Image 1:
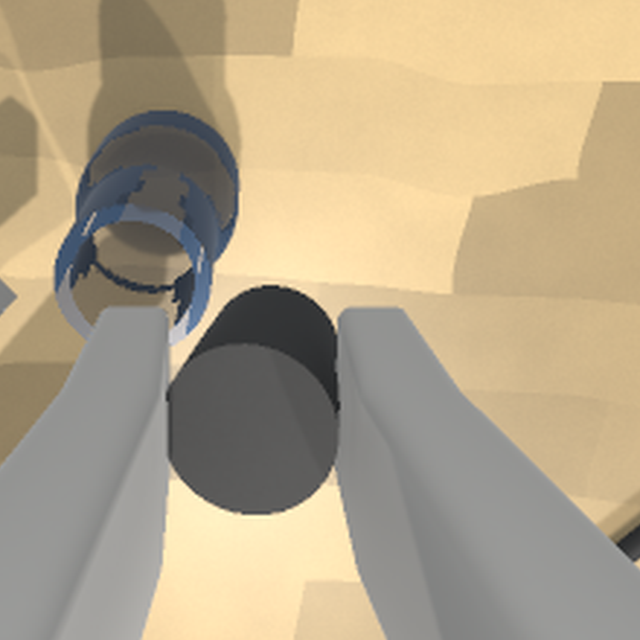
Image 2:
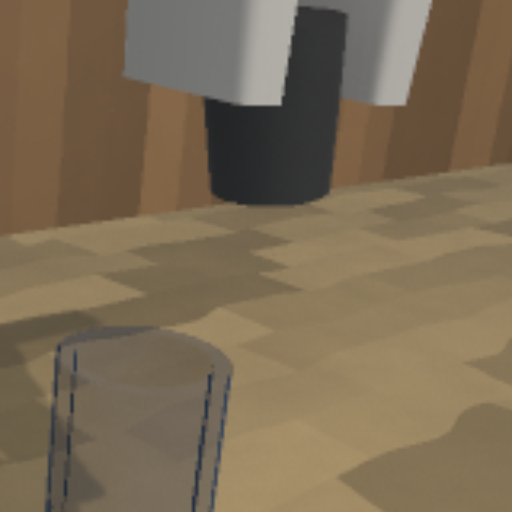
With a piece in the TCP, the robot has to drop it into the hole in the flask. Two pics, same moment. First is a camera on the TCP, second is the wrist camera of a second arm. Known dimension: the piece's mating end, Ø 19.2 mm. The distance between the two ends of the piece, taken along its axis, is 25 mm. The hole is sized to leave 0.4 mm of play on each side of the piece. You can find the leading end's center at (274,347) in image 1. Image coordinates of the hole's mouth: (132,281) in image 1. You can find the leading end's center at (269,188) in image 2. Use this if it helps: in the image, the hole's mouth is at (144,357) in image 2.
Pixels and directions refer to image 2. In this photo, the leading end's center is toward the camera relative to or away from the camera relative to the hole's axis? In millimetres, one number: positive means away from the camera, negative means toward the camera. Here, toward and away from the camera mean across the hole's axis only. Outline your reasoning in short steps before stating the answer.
Image 2: leading end at (269,188), hole at (144,357)
Image 1: leading end at (274,347), hole at (132,281)
Let g be the gap along the axis, d the offset away from image 2's camera, and s the offset to the right in image 2
s ≈ 15.1 mm
In image 2 it looks 26.9 mm out along the axis: 0.92 g + 0.38 d - 0.02 s = 26.9
In image 1 it looks 2.6 mm out along the axis: 0.36 g - 0.8 d + 0.47 s = 2.6
Solving: g = 23.0 mm, d = 16.0 mm
Answer: +16.0
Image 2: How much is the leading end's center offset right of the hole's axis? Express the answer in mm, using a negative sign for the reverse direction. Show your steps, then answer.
Leading end at (269,188), hole at (144,357)
Gap along the axis ≈ 22.8 mm
Pushed straight in, it lands at (249,331)
Its miss has a component of 101.6 px right
Scale that way ≈ 6.71 px/mm
Offset = 101.6 / 6.71 = 15.1 mm
Answer: +15.1
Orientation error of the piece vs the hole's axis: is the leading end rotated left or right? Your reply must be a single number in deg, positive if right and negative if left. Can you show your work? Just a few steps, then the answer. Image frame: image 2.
Leading end at (269,188)
10 mm back along its center line: (270,121)
If it were straight, that would be at (279,120)
The difference has a component of 8.2 px left
At about 6.96 px/mm, that's 8.2 / 6.96 = 1.2 mm
Its rear end leans asin(1.2 / 10) = 7° that way, so its leading end points right
Answer: +7
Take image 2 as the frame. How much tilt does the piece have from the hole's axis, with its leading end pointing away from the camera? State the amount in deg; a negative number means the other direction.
+5
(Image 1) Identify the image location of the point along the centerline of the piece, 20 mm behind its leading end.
(253,412)
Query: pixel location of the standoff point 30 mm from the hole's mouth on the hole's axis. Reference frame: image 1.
(105,362)
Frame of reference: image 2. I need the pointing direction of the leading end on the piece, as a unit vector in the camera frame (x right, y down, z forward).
[0.04, 0.91, 0.42]
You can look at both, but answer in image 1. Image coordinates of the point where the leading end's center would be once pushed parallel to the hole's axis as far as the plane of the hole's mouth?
(271,287)
